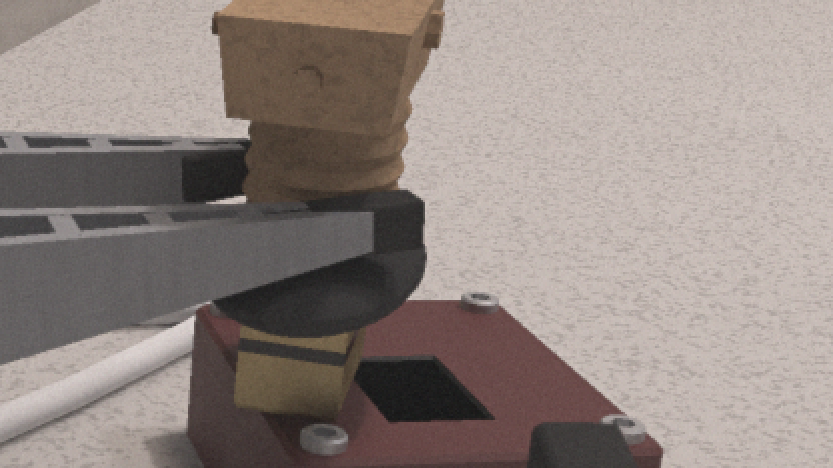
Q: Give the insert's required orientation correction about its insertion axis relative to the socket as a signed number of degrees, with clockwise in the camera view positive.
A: -26°
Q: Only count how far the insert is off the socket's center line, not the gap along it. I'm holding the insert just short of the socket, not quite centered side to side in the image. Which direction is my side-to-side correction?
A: Rightward.
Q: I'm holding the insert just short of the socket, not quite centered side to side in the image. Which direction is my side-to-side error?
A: Leftward.
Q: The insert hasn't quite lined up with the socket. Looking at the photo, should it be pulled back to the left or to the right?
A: It should be pulled back to the right.
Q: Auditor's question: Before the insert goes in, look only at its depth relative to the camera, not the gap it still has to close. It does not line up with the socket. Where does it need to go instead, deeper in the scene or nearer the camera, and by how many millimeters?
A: Deeper in the scene, 7.8 mm
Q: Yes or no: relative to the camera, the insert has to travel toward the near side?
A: No
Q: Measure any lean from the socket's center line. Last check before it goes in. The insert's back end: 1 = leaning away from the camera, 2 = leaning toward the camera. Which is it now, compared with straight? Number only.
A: 2
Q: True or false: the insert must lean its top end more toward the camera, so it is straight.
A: False
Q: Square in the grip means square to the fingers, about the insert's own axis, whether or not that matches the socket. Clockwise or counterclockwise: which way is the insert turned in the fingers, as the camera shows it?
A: clockwise
